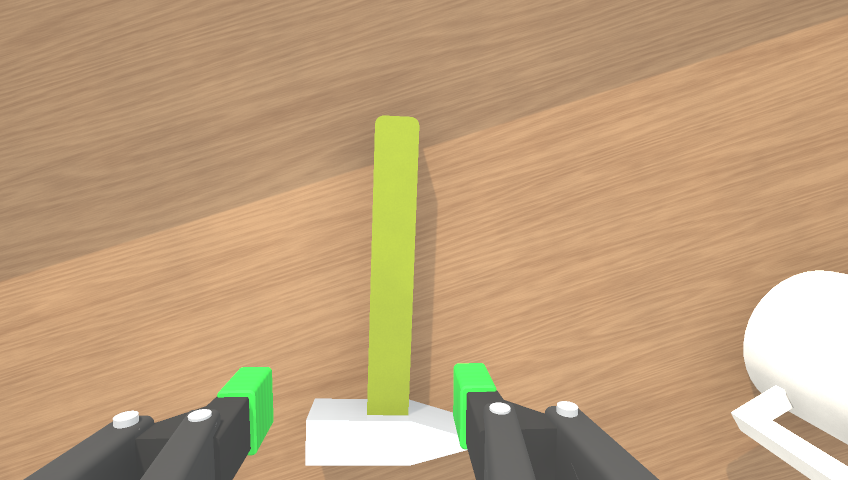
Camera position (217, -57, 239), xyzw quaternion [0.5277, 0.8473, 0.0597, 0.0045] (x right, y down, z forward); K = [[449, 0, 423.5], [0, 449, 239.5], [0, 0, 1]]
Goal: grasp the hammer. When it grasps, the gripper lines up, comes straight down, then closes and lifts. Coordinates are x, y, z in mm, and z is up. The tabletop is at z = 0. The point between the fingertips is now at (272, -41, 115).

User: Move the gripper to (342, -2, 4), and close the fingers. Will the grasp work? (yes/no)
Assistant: no
